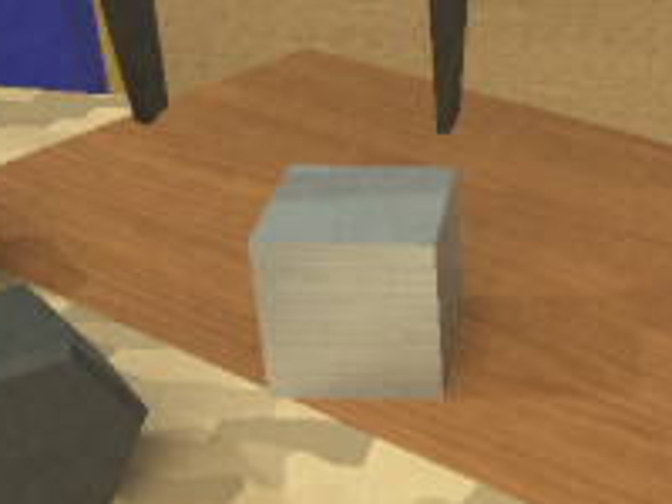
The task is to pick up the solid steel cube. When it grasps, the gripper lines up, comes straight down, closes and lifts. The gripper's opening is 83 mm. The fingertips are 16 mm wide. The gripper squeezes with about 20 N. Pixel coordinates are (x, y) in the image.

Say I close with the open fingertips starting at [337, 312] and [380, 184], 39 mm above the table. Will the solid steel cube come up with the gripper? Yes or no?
Yes
